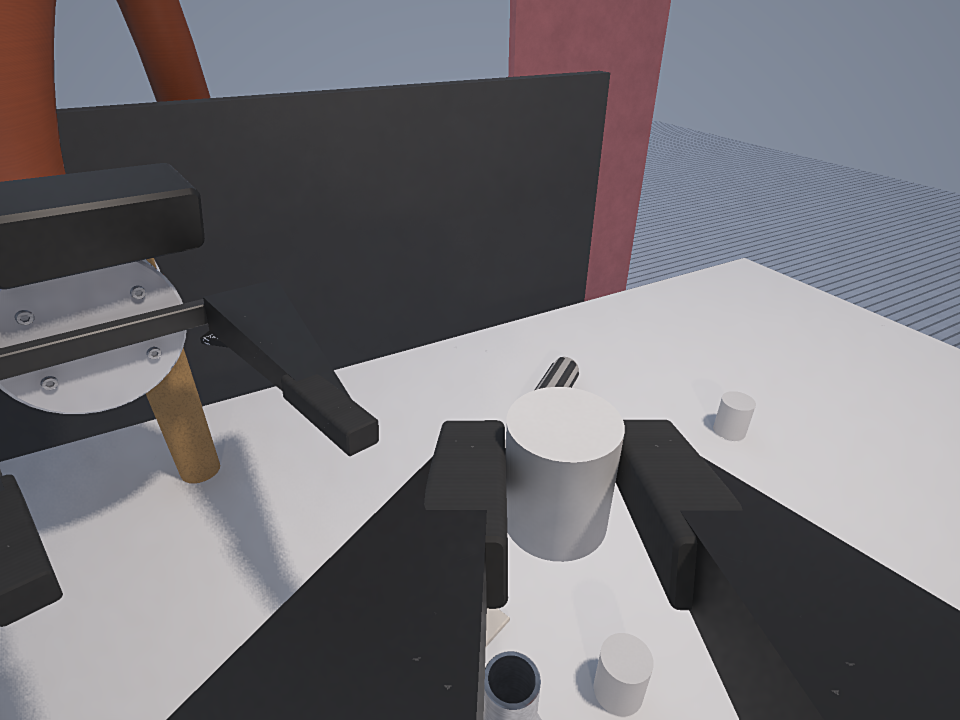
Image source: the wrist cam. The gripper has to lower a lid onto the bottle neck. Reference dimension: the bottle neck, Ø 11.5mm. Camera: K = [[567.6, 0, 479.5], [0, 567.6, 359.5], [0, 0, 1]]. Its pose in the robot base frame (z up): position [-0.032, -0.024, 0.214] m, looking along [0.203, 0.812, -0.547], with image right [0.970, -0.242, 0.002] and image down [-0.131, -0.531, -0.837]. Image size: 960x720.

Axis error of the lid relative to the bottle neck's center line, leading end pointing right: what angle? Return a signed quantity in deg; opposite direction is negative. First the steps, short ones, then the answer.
Leading end at (554, 519)
20 mm back along its center line: (563, 431)
If it were straight, that would be at (564, 430)
The difference has a component of 0.5 px left
At about 6.57 px/mm, that's 0.5 / 6.57 = 0.1 mm
Its back end leans asin(0.1 / 20) = 0° that way
Answer: 0
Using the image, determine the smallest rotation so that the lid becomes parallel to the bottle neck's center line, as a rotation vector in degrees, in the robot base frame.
[0, 0, 0]
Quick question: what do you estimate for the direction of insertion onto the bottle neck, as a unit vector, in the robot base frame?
[0.00, 0.00, -1.00]
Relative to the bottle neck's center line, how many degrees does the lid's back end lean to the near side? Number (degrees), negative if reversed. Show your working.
Leading end at (554, 519)
20 mm back along its center line: (563, 431)
If it were straight, that would be at (564, 430)
The difference has a component of 0.6 px to the near side
At about 4.18 px/mm, that's 0.6 / 4.18 = 0.1 mm
Its back end leans asin(0.1 / 20) = 0° that way
Answer: 0
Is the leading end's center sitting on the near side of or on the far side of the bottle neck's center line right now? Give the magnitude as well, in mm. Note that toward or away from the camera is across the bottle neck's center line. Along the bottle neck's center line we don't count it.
Far side, 8.4 mm
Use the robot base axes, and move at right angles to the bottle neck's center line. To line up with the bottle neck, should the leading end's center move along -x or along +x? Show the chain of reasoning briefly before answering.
Move right ≈ -5.4 mm, along [0.92, -0.39, 0.00]
Move to the far side ≈ -8.4 mm, along [0.39, 0.92, 0.00]
x: -5.4 × 0.92 + -8.4 × 0.39 = -8.2 mm
Answer: -x
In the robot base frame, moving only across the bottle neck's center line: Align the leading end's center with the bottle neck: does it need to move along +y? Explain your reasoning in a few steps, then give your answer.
Move right ≈ -5.4 mm, along [0.92, -0.39, 0.00]
Move to the far side ≈ -8.4 mm, along [0.39, 0.92, 0.00]
y: -5.4 × -0.39 + -8.4 × 0.92 = -5.6 mm
Answer: No
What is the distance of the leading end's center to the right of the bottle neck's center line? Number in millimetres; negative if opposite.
5.4
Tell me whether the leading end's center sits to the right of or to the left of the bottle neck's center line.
Right
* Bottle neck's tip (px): (511, 678)
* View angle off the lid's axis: 41°
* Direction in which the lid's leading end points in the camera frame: [0.00, 0.83, 0.55]
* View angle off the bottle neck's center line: 28°
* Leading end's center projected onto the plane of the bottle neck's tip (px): (541, 642)
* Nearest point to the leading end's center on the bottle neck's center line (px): (519, 555)
